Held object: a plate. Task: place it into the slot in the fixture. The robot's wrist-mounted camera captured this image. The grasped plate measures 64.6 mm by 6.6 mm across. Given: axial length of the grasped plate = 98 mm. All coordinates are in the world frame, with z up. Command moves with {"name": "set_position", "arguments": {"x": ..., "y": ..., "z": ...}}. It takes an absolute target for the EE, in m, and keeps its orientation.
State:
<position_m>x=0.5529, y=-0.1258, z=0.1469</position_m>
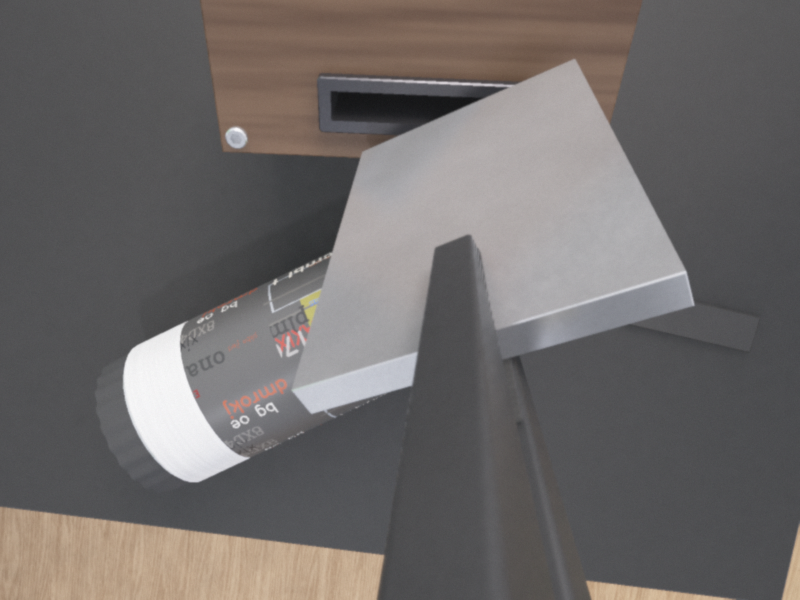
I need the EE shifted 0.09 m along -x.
{"name": "set_position", "arguments": {"x": 0.4629, "y": -0.1258, "z": 0.1469}}
